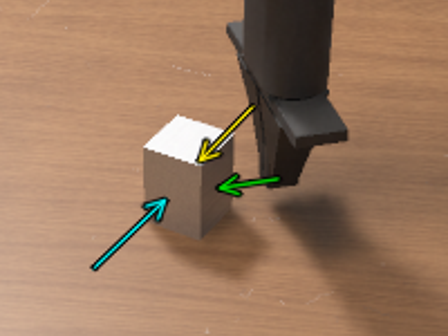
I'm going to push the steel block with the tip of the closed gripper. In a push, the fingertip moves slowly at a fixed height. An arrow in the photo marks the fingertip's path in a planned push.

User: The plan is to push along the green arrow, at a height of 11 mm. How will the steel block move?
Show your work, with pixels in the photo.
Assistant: The push goes from (278, 178) to (220, 187).
In the photo, it goes mostly left.
The center of mass is at (188, 177). Projected to the push's height, it's at (188, 192).
The push's line passes through the center of mass.
Pushing left, through the center of mass, slides it with almost no turn.
Answer: It slides along with almost no turn.
